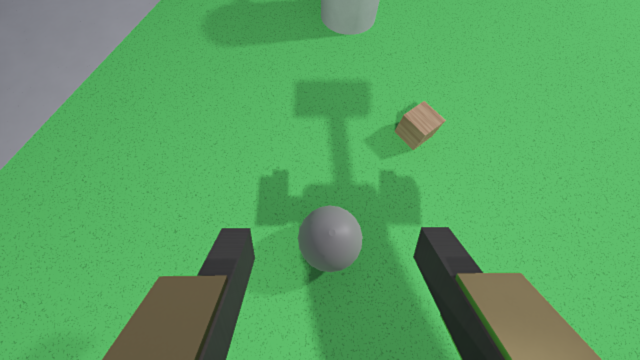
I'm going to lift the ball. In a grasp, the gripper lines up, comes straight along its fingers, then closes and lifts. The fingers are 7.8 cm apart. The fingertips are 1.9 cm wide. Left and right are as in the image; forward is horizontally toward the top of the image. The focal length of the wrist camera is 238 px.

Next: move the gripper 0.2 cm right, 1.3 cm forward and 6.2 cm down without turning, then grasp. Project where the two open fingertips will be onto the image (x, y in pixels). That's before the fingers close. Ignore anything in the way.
[278, 235] and [383, 234]

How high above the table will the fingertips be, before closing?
3.6 cm

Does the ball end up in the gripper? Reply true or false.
true

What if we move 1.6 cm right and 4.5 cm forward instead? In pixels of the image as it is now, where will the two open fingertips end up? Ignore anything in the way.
[291, 157] and [432, 157]

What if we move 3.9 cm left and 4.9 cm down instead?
[211, 251] and [329, 250]

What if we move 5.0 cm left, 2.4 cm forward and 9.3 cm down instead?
[224, 226] and [313, 226]

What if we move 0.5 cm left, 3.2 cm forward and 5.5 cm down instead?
[269, 207] and [374, 207]
